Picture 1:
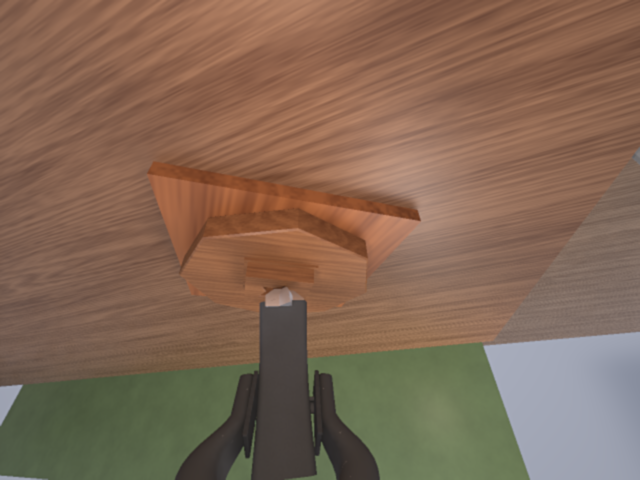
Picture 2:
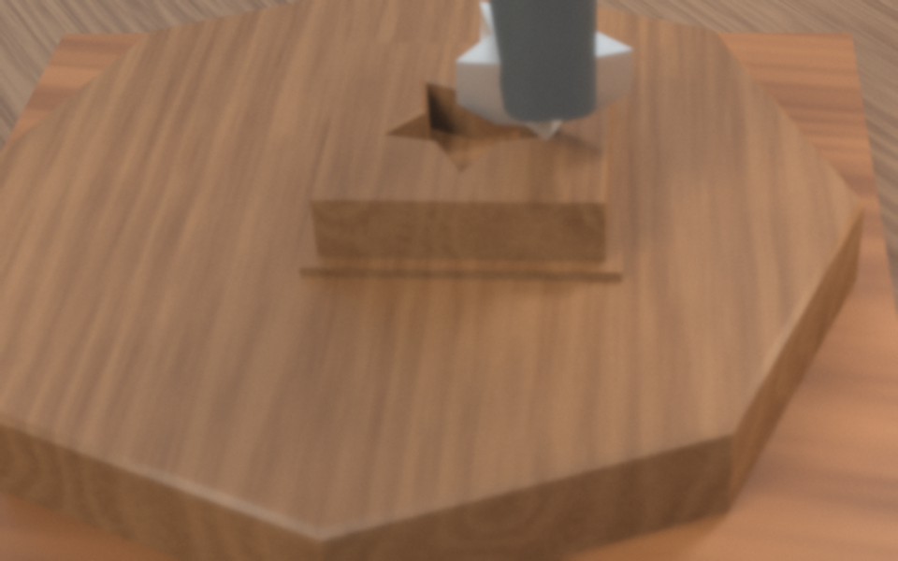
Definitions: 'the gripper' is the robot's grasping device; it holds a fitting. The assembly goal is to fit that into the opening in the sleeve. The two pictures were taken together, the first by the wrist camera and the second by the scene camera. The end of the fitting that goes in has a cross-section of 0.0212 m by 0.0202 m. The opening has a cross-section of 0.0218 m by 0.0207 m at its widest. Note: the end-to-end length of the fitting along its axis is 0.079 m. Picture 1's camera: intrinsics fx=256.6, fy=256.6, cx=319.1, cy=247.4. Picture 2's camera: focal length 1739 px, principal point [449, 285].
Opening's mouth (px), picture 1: [276, 293]
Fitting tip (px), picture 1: [283, 291]
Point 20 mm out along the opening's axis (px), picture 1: [274, 327]
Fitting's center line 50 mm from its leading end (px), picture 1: [283, 393]
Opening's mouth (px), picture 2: [470, 117]
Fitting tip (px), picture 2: [540, 111]
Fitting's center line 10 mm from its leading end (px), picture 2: [540, 44]
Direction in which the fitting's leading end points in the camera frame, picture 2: [0.03, 0.74, 0.67]
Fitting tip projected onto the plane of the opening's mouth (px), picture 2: [540, 129]
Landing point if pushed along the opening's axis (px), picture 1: [283, 287]
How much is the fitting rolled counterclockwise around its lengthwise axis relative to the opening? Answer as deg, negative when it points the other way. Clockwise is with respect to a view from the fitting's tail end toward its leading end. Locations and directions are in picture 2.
10.0
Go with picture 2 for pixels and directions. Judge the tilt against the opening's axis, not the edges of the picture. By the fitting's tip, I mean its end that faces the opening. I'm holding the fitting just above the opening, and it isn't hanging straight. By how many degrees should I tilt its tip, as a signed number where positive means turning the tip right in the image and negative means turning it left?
1.8°
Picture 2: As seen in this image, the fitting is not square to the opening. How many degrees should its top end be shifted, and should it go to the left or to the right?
1.8 degrees, to the left
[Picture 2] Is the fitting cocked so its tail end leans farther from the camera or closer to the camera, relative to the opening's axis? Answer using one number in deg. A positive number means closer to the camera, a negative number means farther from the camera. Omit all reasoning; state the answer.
3.6
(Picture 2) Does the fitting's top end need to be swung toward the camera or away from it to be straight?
The top end needs to be swung away from the camera.
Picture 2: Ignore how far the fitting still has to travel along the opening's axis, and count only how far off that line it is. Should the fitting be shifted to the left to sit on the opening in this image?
Yes
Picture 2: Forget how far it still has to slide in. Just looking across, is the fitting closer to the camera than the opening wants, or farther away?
closer
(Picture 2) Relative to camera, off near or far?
Near
